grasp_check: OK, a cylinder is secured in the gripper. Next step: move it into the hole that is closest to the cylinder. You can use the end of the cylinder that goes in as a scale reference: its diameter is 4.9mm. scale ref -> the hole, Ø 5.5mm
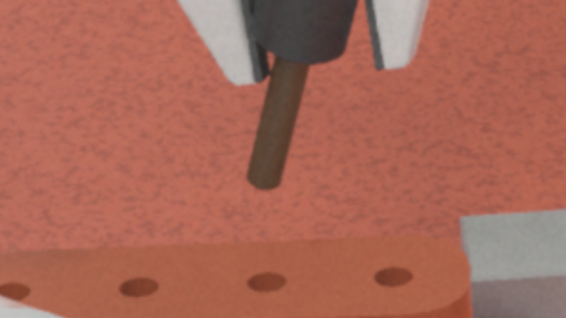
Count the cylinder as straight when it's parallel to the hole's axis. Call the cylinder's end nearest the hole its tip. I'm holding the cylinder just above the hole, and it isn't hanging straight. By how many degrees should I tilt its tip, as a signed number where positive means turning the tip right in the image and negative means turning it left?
15°
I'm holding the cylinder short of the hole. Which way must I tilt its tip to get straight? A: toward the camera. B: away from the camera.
A
